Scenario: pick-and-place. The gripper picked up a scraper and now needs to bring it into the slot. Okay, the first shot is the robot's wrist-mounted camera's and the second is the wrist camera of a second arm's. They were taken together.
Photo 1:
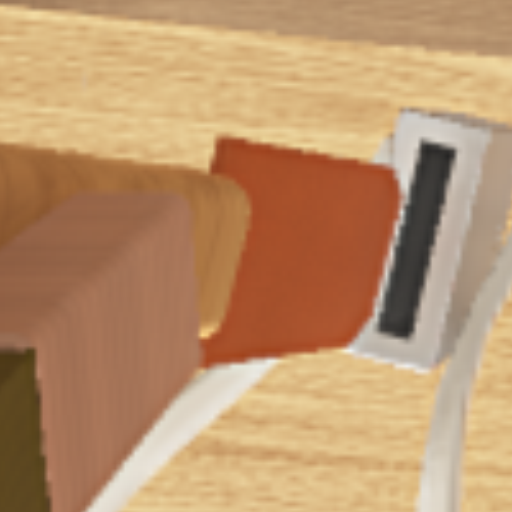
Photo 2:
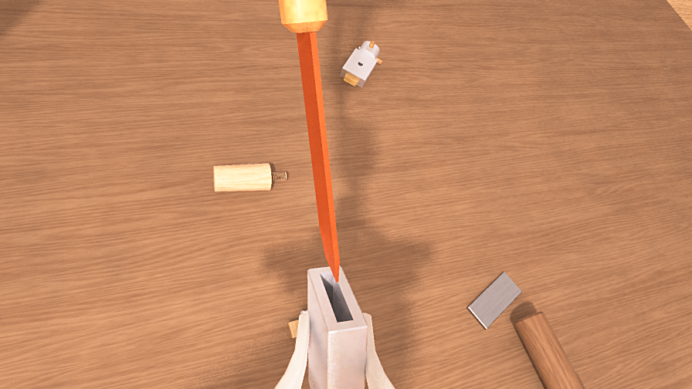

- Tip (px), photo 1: [385, 256]
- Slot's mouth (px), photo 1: [416, 240]
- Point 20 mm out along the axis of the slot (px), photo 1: [387, 249]
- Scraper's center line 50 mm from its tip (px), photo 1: [241, 254]
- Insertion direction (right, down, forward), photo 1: [0.01, -0.08, 1.00]
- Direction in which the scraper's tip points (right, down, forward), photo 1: [0.10, -0.02, 0.99]
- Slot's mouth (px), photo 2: [335, 294]
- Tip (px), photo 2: [331, 268]
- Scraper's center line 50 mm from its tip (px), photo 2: [311, 85]
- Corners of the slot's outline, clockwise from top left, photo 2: [319, 273], [333, 271], [353, 320], [337, 322]
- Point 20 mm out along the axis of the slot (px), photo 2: [336, 233]
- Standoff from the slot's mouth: 10.2 mm
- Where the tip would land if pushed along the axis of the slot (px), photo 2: [331, 299]
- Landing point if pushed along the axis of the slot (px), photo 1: [400, 251]
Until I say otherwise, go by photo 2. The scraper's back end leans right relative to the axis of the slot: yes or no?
No
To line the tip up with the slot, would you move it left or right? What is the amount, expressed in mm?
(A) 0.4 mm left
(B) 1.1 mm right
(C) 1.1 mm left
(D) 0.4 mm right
B
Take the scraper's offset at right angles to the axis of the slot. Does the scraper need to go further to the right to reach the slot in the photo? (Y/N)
Y
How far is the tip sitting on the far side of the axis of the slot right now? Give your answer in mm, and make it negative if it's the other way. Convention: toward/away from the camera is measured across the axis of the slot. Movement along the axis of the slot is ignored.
-2.1
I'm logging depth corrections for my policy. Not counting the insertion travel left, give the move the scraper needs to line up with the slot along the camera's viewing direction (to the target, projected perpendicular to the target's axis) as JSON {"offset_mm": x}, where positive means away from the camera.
{"offset_mm": 2.1}
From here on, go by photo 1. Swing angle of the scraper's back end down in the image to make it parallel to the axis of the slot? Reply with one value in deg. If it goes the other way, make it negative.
4
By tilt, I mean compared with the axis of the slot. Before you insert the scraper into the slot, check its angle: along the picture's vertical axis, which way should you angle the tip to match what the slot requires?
Up
